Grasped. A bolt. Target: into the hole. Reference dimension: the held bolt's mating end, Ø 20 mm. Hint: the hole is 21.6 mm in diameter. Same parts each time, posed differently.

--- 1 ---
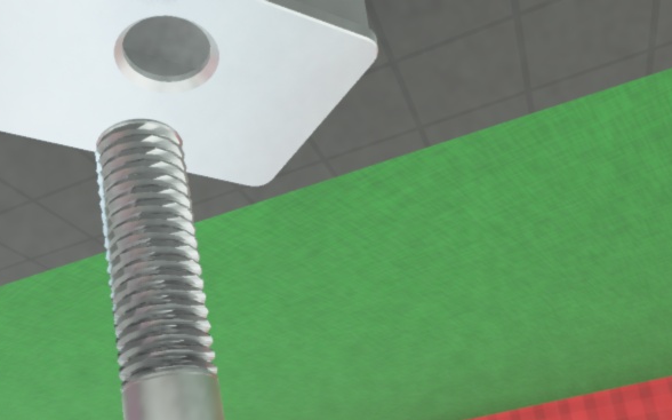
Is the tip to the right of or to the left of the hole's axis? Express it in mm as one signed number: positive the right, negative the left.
-7.0
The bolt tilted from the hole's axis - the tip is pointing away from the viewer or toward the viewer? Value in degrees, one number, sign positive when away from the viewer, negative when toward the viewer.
0

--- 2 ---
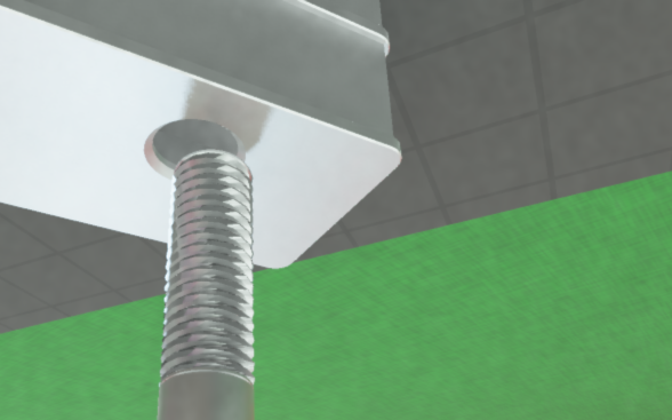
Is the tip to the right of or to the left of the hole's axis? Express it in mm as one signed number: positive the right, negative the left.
4.6
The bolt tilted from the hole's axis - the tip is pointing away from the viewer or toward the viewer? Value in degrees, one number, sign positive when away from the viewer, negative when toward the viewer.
6

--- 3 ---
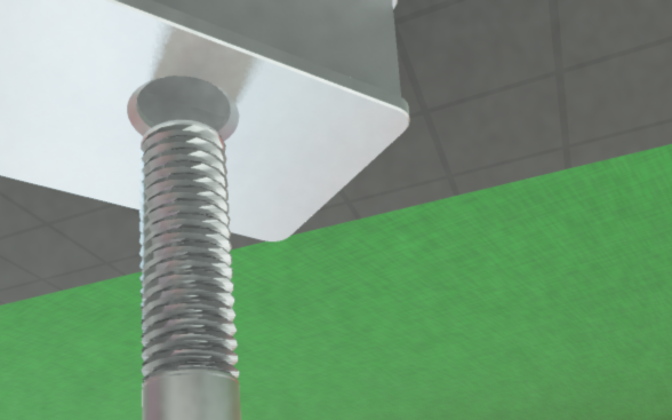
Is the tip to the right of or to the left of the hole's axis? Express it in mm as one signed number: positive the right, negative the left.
0.2

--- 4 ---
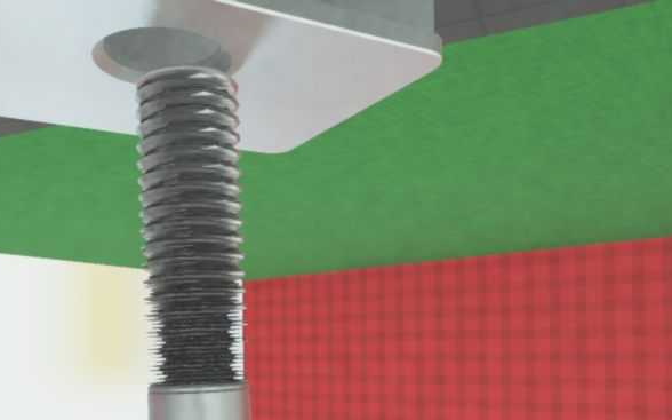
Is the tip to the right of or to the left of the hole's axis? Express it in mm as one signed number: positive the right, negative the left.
4.4
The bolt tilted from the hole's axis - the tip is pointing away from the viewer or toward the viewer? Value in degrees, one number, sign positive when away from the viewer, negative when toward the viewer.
0

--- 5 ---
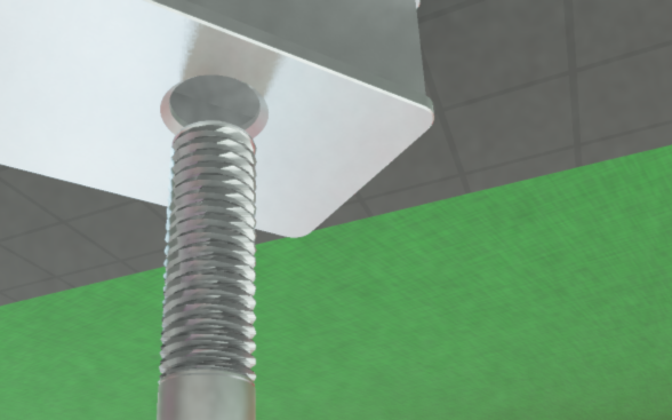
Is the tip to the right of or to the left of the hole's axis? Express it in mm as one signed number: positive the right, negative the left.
0.0
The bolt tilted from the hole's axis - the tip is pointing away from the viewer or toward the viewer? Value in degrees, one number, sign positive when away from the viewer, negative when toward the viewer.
0
